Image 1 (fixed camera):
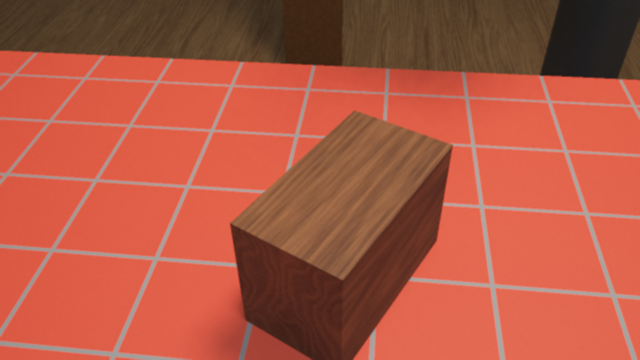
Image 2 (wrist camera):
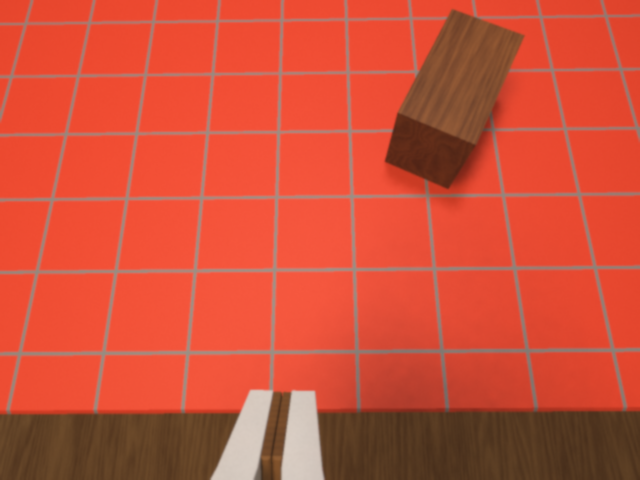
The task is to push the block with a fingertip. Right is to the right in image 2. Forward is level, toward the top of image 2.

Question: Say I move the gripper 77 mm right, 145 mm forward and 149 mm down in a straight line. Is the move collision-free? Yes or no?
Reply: No
